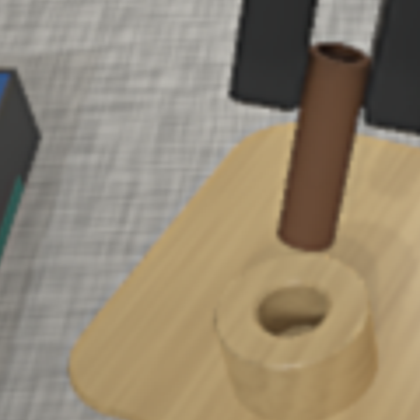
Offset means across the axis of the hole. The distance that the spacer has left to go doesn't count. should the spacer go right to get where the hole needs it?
no
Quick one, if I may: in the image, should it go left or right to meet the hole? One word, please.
left
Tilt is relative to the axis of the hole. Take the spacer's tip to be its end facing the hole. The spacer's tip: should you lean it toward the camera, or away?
away
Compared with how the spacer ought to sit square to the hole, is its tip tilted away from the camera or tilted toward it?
Toward it
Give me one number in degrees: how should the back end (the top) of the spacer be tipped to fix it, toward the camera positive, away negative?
+12°
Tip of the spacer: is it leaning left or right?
Left.
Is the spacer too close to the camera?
No.
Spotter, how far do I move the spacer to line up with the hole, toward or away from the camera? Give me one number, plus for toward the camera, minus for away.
+6.9 mm
